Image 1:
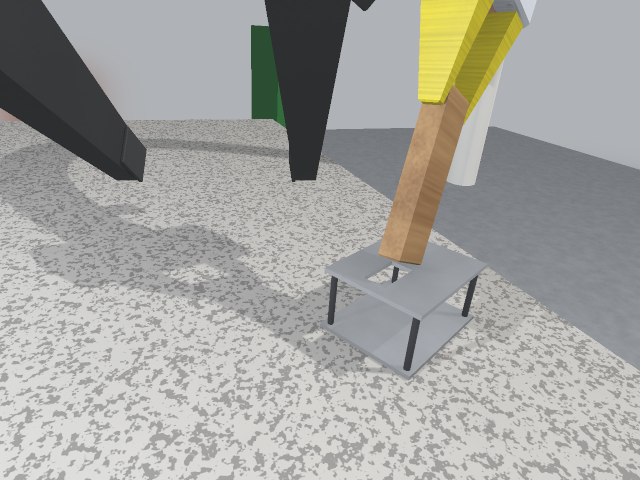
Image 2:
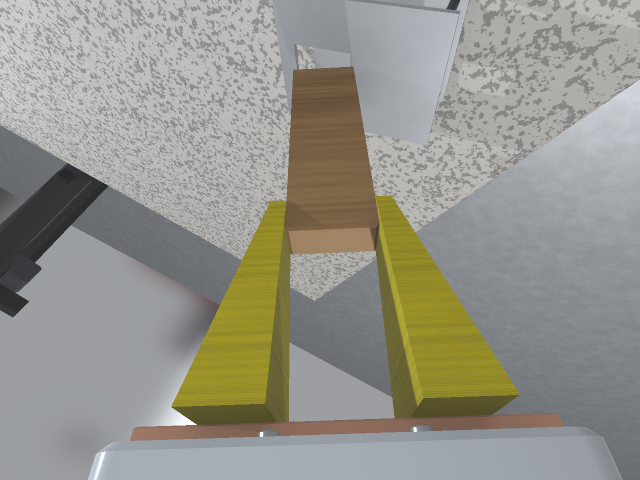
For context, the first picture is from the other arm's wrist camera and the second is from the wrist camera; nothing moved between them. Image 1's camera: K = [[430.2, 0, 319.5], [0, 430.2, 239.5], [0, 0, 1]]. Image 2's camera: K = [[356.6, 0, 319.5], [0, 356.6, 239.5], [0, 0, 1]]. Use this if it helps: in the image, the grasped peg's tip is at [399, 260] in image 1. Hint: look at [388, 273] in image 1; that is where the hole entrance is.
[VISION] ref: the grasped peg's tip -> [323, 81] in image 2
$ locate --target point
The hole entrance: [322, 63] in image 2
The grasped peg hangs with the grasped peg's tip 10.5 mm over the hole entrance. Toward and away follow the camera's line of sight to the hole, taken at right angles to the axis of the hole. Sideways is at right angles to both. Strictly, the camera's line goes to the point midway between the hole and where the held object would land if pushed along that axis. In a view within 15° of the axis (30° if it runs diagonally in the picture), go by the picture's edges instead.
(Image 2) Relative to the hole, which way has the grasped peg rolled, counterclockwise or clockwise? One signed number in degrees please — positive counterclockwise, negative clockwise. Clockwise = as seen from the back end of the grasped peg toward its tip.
0
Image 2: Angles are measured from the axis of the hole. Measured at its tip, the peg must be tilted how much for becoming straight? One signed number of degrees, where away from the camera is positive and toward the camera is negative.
-18°
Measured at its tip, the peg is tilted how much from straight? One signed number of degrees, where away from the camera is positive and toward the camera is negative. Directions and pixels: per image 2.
+18°
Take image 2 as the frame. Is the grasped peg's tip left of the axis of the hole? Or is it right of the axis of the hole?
right
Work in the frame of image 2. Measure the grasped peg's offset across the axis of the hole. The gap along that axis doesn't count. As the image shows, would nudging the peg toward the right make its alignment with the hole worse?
Yes
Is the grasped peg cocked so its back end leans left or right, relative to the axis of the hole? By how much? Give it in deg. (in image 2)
17° right
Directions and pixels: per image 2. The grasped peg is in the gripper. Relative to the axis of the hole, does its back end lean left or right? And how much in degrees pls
17° right
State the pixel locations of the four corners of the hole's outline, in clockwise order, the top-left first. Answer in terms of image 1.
[363, 277], [392, 261], [412, 270], [385, 287]
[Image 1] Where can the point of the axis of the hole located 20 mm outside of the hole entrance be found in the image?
[392, 248]
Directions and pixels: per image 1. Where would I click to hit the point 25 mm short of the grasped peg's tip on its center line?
[409, 226]
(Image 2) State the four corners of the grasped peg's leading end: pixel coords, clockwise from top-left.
[295, 70], [351, 67], [350, 91], [297, 94]
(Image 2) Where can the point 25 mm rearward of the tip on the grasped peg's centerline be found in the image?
[325, 104]
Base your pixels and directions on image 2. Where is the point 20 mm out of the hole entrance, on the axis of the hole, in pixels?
[309, 82]
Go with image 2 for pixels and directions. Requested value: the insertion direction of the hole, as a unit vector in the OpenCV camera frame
[0.38, -0.78, 0.49]
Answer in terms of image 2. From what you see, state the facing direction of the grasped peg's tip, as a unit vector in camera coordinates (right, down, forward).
[-0.02, -0.78, 0.62]
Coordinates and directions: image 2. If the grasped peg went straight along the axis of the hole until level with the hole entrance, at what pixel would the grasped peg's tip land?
[330, 71]
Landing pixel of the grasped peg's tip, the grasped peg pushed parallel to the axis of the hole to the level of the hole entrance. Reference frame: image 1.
[397, 273]
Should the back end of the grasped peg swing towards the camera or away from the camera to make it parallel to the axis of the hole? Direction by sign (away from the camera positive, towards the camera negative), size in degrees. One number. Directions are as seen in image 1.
-24
